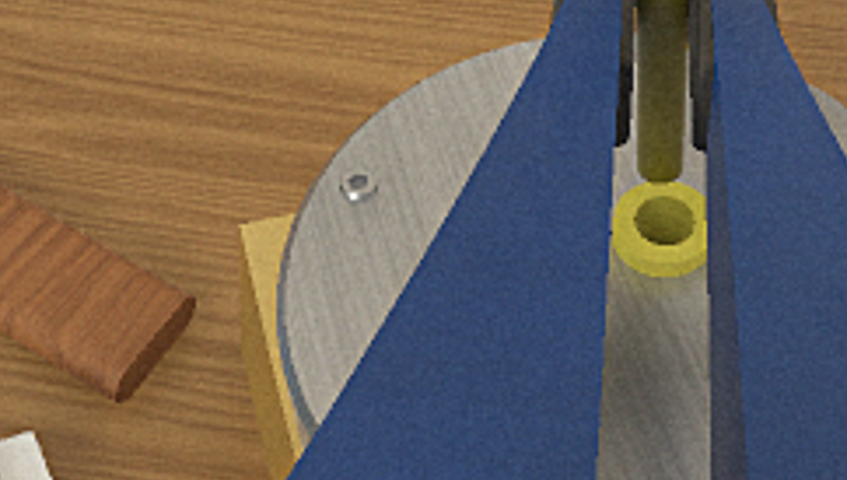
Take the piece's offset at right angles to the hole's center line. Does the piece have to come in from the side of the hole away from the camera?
Yes

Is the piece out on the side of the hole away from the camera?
Yes

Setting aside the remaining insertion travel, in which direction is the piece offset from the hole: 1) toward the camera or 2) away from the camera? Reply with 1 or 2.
2

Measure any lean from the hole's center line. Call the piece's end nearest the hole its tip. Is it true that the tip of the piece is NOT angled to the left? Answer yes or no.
yes

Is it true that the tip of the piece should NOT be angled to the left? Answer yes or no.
no

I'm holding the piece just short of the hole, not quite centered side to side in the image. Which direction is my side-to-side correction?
Rightward.

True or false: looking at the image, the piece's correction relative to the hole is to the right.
True
